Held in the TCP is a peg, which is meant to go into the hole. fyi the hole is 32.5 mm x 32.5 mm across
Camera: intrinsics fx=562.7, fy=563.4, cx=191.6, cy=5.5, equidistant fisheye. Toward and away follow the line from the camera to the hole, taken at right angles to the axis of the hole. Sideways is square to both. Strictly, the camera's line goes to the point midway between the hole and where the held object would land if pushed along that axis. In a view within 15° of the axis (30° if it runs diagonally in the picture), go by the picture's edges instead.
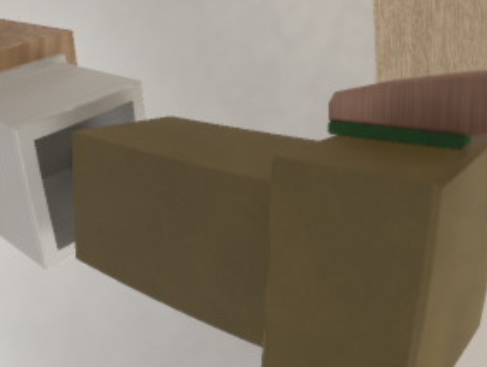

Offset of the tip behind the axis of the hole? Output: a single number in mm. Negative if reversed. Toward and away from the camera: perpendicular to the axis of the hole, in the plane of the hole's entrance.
1
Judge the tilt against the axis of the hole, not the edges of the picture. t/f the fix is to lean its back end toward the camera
false
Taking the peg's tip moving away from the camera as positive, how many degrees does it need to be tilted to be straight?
-2°
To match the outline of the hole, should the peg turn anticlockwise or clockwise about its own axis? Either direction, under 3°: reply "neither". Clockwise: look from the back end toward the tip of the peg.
Anticlockwise
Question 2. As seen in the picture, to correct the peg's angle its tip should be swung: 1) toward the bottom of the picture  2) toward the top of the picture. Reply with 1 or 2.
2
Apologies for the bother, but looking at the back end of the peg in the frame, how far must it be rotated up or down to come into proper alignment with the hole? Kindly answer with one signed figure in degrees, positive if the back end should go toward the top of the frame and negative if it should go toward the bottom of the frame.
-3°
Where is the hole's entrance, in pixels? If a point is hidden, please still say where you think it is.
(95, 175)
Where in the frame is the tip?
(125, 184)
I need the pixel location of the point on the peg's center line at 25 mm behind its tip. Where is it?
(197, 208)
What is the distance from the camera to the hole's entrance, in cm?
15.3 cm
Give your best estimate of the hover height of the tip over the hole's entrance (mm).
11
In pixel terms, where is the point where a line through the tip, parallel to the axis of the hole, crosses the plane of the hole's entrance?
(98, 173)
